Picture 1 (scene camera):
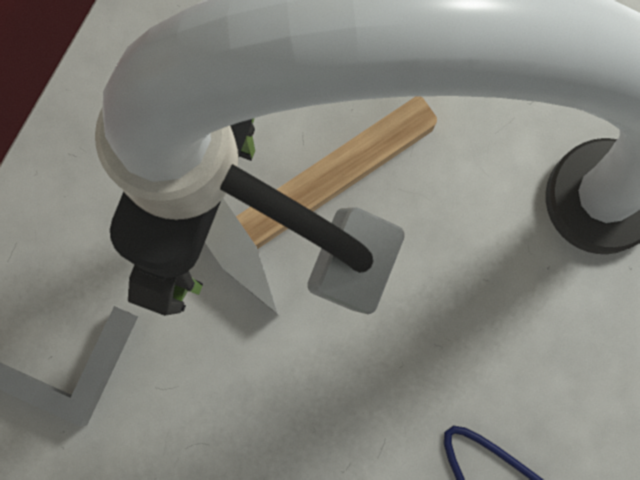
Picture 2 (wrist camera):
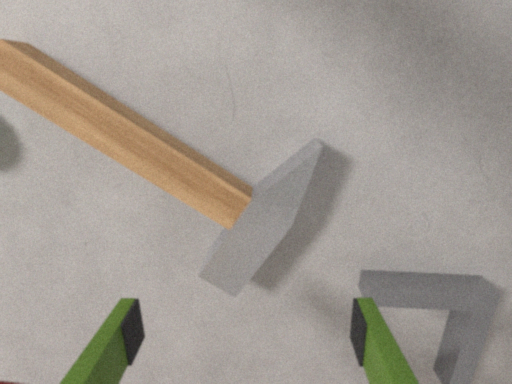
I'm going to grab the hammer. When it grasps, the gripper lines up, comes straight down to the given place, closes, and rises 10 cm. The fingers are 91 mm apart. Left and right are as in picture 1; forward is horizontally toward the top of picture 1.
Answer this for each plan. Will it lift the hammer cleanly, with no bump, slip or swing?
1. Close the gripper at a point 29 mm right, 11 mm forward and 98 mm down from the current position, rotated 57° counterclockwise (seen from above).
Yes
